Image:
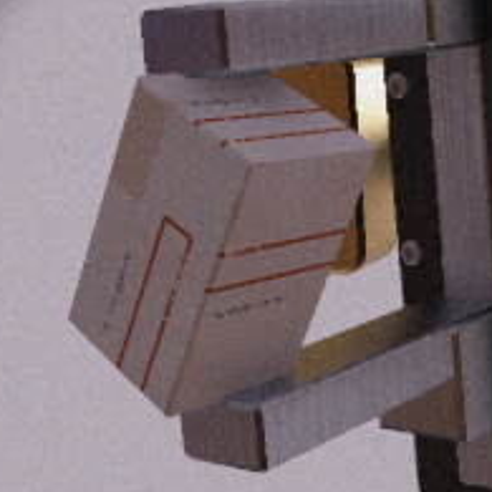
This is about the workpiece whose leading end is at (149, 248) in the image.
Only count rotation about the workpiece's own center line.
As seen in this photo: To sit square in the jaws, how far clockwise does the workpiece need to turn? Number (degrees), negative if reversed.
-30
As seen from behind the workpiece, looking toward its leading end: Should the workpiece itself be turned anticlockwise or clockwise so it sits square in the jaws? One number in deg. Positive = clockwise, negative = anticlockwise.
30
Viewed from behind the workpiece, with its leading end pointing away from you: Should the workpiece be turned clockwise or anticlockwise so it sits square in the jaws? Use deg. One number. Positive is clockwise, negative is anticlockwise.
30
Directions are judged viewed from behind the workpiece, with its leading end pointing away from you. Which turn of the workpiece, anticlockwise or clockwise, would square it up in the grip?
clockwise
